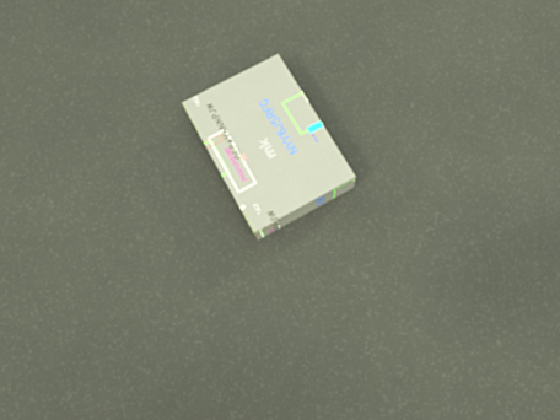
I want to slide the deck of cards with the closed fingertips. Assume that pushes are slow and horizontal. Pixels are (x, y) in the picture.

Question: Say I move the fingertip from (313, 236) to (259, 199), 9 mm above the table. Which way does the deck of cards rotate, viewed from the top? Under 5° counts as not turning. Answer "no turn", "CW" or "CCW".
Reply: CW
